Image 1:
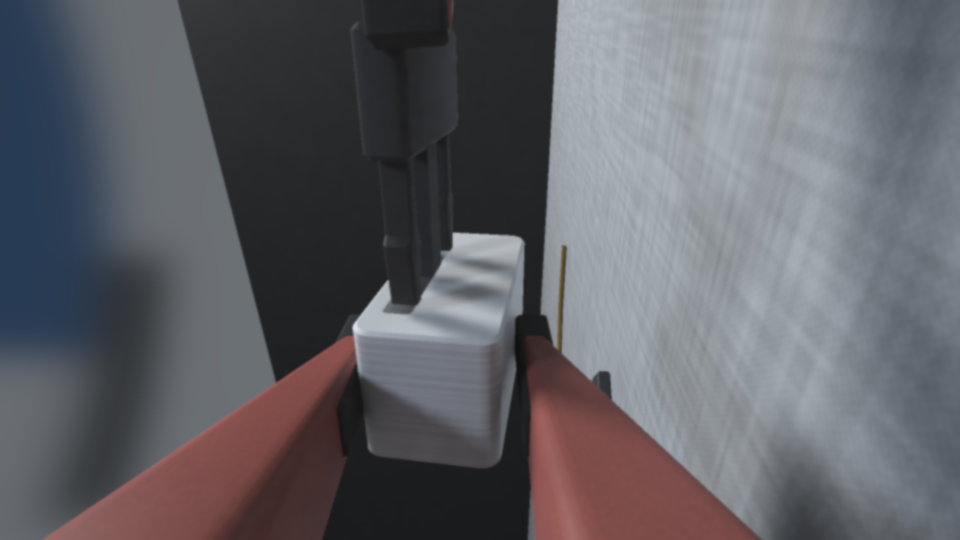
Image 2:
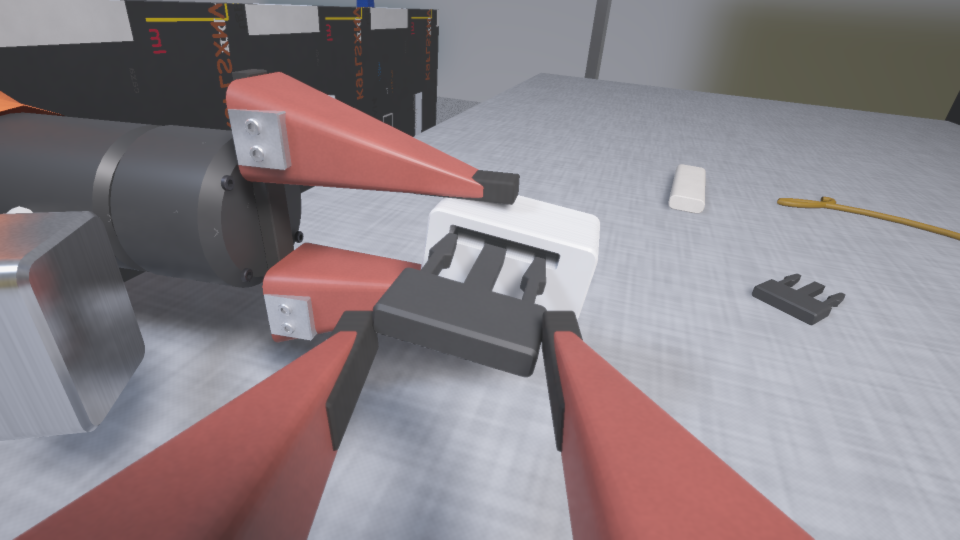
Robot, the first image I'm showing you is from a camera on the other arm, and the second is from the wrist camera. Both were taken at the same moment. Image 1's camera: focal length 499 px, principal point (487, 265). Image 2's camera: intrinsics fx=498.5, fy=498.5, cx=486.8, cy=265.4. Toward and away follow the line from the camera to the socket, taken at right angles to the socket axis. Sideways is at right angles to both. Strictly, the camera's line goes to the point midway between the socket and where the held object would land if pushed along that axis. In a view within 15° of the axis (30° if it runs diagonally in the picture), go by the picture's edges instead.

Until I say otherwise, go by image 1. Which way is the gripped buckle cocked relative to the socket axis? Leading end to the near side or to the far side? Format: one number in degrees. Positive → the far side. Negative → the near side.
0
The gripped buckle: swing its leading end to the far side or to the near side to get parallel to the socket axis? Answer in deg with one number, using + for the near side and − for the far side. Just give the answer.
0
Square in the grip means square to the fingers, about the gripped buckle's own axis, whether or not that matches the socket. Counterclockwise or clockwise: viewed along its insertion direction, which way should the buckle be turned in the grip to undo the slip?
It should be turned counterclockwise in the grip.
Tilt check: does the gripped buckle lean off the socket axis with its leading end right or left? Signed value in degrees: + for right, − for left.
0
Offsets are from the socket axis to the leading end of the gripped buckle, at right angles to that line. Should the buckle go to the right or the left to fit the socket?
It should go to the left.
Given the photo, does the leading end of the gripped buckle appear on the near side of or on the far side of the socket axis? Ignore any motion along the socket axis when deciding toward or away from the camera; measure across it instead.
Near side
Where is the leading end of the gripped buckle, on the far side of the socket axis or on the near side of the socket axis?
Near side
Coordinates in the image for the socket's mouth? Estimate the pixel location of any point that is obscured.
(420, 275)
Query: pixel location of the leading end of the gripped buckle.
(425, 271)
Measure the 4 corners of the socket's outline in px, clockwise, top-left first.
(428, 245), (450, 247), (410, 315), (380, 312)
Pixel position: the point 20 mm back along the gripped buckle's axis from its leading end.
(420, 180)
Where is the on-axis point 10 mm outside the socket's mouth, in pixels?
(418, 233)
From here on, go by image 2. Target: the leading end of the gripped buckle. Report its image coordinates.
(494, 253)
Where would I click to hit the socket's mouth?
(503, 247)
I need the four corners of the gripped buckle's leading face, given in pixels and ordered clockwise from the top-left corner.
(447, 232), (546, 259), (541, 274), (445, 247)
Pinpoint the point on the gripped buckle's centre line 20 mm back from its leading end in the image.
(479, 284)
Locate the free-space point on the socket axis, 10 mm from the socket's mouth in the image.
(496, 261)
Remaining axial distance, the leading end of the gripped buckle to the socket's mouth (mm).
1.9 mm
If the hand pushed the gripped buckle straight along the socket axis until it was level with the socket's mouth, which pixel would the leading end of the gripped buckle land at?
(496, 250)
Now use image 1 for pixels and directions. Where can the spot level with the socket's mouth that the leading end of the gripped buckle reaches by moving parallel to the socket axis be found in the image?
(426, 279)
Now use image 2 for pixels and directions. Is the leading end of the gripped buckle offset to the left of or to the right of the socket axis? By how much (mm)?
1.5 mm left
